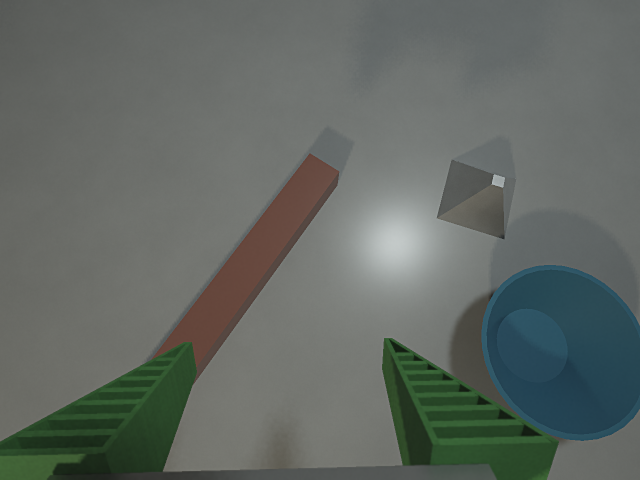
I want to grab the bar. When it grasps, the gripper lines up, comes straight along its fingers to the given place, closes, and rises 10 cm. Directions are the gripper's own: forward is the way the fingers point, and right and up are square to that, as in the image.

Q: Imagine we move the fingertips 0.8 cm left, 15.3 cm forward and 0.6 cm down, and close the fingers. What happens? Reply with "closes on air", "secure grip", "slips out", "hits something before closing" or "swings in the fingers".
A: hits something before closing

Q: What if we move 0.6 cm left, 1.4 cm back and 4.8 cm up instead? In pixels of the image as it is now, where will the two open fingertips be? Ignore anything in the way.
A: (131, 247) and (380, 243)

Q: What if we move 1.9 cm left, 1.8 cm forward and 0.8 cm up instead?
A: (157, 313) and (327, 310)

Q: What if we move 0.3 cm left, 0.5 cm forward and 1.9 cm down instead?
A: (197, 388) and (370, 384)

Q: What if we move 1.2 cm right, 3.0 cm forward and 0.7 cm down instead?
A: (245, 325) and (395, 322)
